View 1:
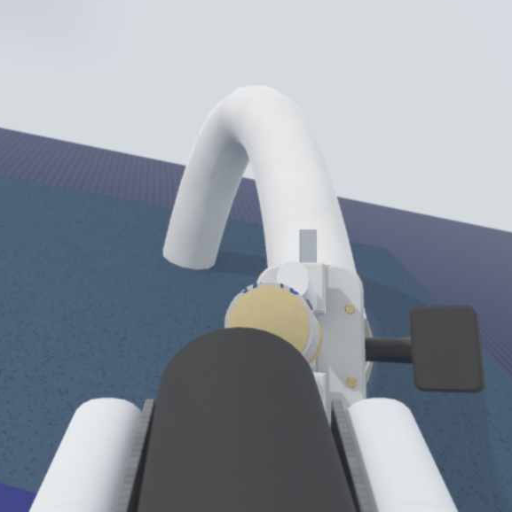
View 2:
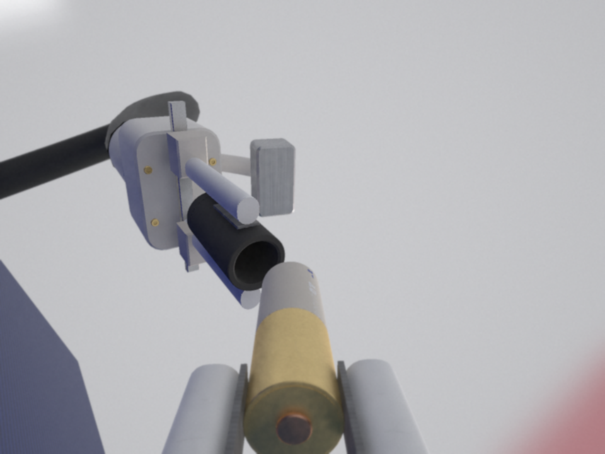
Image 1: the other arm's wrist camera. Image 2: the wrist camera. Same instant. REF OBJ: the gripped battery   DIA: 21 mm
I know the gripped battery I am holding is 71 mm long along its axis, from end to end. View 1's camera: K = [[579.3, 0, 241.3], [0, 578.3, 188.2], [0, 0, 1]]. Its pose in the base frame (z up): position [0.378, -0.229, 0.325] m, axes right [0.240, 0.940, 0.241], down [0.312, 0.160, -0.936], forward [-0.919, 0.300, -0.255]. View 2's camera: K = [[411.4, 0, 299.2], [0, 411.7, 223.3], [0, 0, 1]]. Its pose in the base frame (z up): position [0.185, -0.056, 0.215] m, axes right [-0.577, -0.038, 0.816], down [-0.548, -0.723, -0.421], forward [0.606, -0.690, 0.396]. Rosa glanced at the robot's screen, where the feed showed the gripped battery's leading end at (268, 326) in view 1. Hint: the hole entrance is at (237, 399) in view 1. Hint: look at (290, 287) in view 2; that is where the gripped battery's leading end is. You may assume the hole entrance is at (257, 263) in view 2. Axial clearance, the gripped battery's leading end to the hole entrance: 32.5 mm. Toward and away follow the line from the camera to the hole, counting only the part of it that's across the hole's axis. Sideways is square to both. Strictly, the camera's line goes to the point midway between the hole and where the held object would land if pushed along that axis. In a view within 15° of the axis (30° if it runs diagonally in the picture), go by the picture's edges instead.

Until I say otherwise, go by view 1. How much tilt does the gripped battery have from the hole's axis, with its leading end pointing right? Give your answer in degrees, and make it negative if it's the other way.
-8.0
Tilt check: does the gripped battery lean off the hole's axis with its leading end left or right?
left
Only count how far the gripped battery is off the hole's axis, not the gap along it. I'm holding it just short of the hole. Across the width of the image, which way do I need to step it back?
To the left.
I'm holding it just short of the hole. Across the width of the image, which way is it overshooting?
To the right.
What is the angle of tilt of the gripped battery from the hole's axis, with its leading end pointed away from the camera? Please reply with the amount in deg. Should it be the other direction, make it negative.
-31.1
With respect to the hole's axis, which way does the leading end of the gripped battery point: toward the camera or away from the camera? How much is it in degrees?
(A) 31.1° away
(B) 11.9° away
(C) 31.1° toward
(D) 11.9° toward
C
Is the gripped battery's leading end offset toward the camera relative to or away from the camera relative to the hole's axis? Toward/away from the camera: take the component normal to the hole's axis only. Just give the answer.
away
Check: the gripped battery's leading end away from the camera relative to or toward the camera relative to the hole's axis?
away
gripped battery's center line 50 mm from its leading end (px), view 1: (287, 335)
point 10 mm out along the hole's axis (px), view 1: (235, 368)
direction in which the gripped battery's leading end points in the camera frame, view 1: [-0.16, -0.28, -0.95]
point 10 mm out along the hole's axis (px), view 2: (268, 274)
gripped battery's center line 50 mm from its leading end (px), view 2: (292, 368)
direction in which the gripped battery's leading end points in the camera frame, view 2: [-0.03, -0.25, 0.97]
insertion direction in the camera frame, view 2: [-0.52, -0.40, 0.76]
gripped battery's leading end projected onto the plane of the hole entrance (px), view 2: (252, 248)
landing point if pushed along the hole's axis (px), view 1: (284, 410)
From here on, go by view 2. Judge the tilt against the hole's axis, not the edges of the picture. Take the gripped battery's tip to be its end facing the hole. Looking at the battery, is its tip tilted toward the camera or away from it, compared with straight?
away
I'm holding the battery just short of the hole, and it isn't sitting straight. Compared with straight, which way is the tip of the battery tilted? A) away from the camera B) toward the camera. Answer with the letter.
A
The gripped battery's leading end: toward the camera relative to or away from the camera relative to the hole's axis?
toward
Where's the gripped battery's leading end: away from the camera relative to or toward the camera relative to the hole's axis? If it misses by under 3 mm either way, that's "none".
toward
